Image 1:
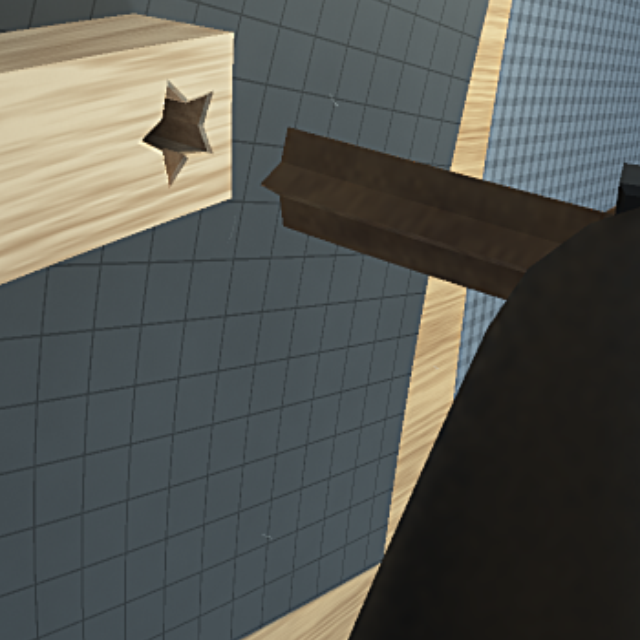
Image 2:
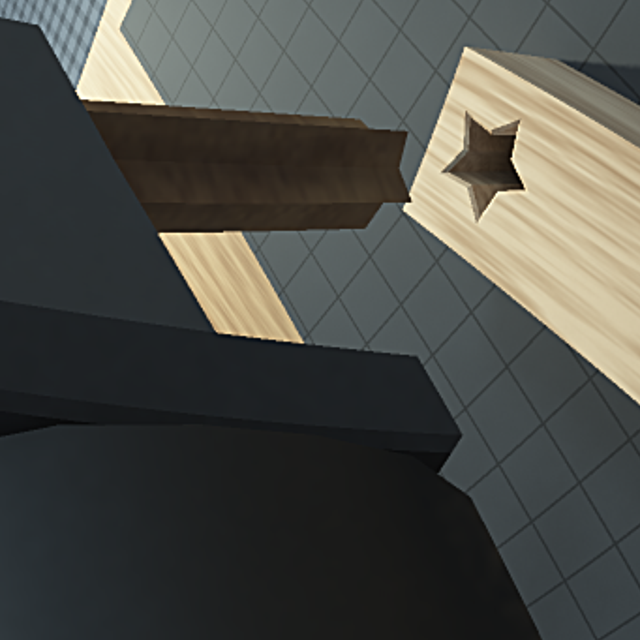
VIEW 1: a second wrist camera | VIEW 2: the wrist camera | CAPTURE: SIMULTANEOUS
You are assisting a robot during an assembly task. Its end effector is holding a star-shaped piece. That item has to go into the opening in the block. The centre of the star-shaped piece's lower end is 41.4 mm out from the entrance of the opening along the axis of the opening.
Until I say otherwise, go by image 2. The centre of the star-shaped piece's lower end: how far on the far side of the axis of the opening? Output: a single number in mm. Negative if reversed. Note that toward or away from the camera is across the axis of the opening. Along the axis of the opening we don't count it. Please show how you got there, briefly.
Image 2: tip at [375, 171], opening at [486, 164]
Image 1: tip at [295, 174], opening at [180, 131]
Let g be the gap along the axis, d the offset away from image 2's camera, and s the offset downward in image 2
s ≈ 1.6 mm
In image 2 it looks 21.6 mm out along the axis: 0.6 g + 0.8 d = 21.6
In image 1 it looks 1.9 mm across the axis (down is positive): -0.77 d - 0.64 s = 1.9
Solving: g = 41.1 mm, d = -3.8 mm
Final answer: -3.8

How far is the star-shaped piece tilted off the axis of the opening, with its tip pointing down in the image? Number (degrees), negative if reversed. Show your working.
Tip at [375, 171]
50 mm back along its center line: [165, 166]
If it were straight, that would be at [163, 170]
The difference has a component of 3.8 px up in the image
At about 6.19 px/mm, that's 3.8 / 6.19 = 0.6 mm
Its rear end leans asin(0.6 / 50) = 1° that way, so its tip points down in the image
Final answer: 1
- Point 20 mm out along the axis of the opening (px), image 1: [238, 148]
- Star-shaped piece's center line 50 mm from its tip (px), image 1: [499, 235]
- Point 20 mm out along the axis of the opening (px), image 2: [430, 163]
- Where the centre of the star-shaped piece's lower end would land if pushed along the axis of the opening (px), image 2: [499, 171]
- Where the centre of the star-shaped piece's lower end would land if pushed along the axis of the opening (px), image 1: [168, 136]

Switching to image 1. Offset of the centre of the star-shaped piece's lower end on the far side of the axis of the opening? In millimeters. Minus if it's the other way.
-3.7

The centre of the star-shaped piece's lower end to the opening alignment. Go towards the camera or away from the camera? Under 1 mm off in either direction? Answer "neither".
Away
